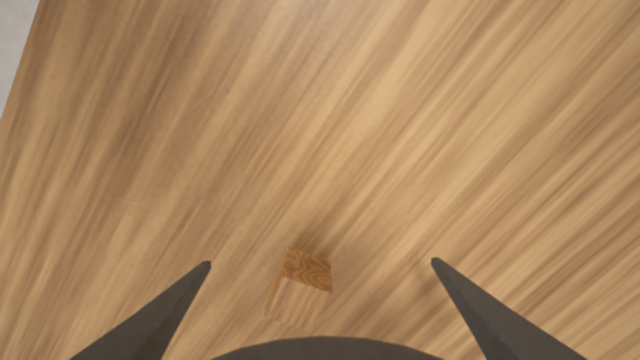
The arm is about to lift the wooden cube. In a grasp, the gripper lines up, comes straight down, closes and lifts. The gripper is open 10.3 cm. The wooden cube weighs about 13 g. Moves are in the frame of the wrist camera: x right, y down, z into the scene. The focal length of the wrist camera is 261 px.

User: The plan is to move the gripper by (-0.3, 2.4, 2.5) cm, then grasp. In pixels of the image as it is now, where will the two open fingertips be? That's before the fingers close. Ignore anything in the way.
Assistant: (224, 292) and (406, 289)

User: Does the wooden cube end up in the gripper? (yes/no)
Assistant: yes
